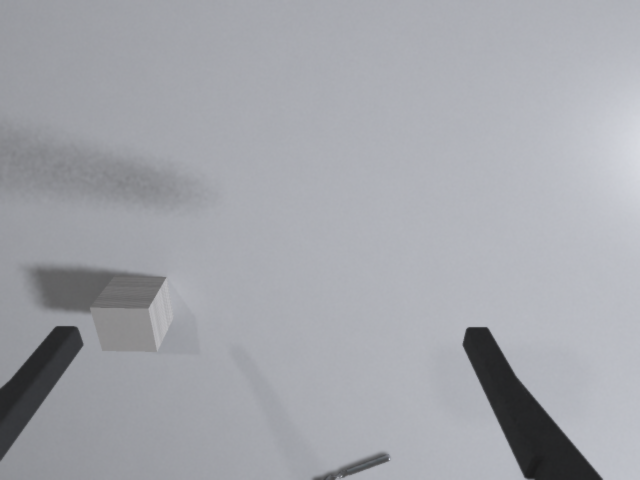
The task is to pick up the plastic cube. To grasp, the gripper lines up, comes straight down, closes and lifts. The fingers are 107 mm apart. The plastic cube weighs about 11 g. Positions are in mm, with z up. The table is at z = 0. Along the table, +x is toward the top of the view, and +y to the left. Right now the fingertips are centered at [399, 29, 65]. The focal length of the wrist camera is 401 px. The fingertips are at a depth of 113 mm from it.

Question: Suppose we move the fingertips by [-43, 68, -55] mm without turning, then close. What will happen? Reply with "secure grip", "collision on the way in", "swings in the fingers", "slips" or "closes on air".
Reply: secure grip

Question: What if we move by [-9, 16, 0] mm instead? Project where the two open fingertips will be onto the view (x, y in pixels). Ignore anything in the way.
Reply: [35, 360] and [405, 360]
